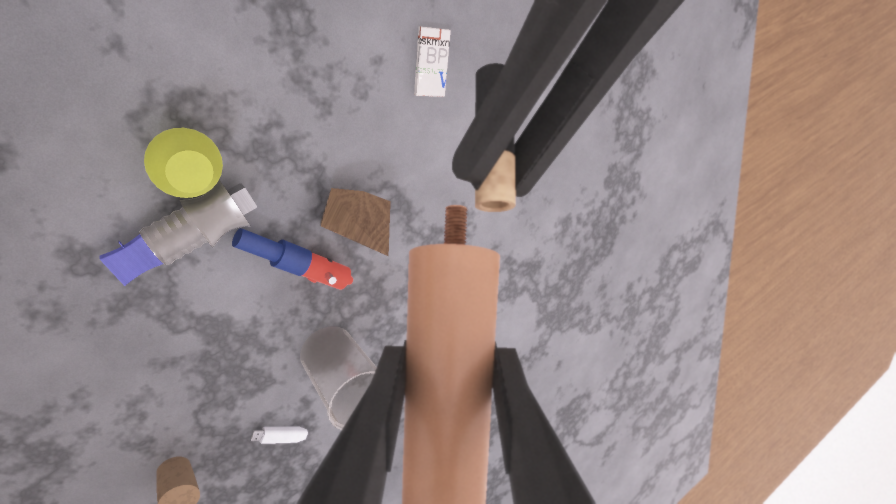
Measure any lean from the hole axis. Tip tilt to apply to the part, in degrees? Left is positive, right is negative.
+2°
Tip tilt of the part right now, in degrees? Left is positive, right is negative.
-2°
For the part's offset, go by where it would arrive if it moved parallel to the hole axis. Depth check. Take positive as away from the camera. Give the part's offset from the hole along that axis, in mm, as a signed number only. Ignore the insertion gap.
-2.0
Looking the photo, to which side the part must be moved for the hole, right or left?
Right
